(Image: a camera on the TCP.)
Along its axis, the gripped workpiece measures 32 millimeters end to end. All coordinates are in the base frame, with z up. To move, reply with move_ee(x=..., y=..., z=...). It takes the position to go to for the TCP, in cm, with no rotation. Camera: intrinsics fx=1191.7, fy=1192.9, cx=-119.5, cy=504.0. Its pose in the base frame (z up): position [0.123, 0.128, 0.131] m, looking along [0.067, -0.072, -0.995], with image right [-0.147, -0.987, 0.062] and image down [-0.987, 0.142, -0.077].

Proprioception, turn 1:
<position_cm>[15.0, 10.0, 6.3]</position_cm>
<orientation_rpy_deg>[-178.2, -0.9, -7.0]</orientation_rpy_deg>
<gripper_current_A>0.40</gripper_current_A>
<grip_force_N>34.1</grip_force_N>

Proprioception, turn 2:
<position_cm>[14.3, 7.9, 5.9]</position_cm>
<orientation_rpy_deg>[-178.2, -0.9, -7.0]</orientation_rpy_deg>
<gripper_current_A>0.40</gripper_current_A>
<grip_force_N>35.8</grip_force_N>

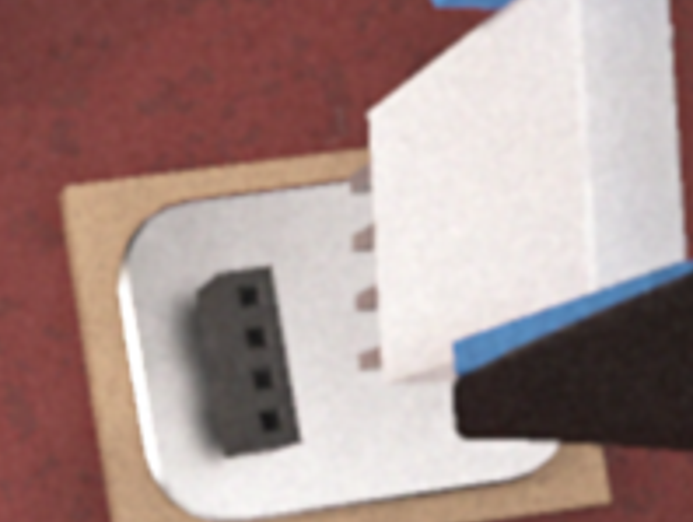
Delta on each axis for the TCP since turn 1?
[-0.7, -2.1, -0.4]
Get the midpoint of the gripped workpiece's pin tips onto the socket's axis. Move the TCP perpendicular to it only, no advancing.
move_ee(x=14.3, y=7.2, z=5.9)
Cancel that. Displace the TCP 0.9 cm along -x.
move_ee(x=13.4, y=7.9, z=5.9)
